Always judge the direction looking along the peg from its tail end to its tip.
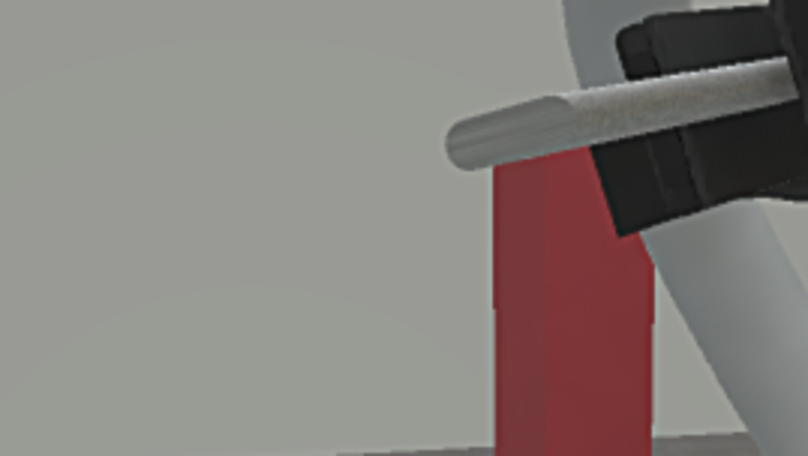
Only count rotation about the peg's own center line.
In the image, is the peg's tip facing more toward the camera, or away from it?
toward
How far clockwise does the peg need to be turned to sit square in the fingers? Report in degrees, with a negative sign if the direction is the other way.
4.9
